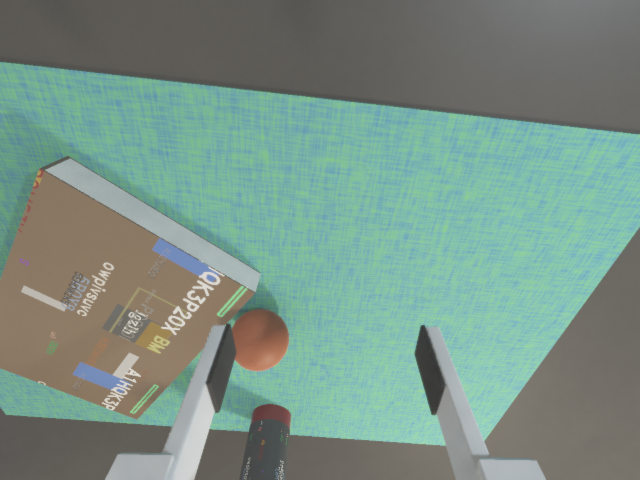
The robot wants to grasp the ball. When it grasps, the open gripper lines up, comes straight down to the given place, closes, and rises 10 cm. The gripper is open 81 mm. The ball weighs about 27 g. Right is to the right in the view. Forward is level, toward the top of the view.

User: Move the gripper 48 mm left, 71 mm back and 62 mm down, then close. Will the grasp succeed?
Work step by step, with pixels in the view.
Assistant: Open fingertips: (202, 337) and (314, 338)
Their height above the table: 27 mm
Way in: clear.
The fingers overlap it by 18 mm from their tips.
Width at the pads: 42 mm
Once gripped, the pads press on it about 10° from head-on.
Weight: about 27 g
Center of mass: (259, 339), 6 mm horizontally from the middle of where it's gripped
The pads can hold that.
Answer: Yes
